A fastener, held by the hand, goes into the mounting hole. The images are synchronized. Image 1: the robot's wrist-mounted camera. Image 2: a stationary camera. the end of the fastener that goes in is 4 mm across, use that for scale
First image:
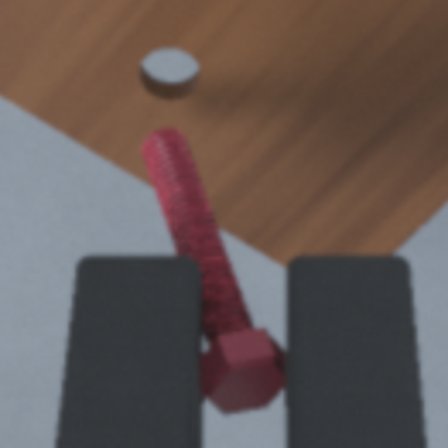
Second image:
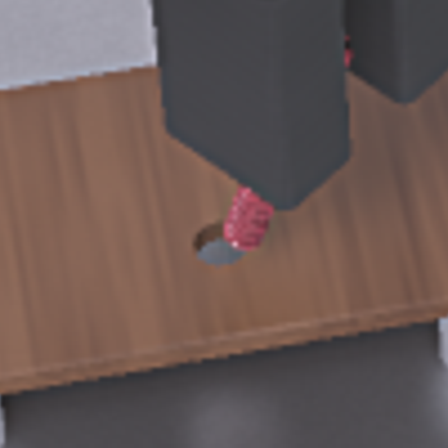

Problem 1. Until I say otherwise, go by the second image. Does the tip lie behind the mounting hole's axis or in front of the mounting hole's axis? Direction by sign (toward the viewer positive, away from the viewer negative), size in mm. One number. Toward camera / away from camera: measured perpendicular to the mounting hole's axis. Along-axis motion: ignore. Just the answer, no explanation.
+3.0
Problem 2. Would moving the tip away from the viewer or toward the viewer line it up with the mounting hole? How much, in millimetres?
3.0 mm away
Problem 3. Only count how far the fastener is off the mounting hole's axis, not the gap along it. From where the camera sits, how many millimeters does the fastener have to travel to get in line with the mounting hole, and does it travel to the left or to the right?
2.1 mm, to the left
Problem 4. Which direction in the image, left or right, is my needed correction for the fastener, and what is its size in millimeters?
Left, 2.1 mm
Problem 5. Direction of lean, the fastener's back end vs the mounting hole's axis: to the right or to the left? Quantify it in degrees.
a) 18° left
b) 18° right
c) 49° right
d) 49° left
b
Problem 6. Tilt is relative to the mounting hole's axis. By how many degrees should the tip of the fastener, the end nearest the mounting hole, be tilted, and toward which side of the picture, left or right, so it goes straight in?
18° to the right
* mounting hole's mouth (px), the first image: (169, 74)
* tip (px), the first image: (163, 144)
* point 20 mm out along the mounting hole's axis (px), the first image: (159, 222)
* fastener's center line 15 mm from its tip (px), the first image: (209, 274)
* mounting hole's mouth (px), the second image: (220, 243)
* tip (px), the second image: (242, 235)
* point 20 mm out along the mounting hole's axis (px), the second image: (207, 111)
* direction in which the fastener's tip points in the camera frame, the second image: [-0.30, 0.72, 0.63]
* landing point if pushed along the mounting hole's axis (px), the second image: (245, 266)
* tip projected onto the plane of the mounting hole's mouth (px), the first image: (165, 110)
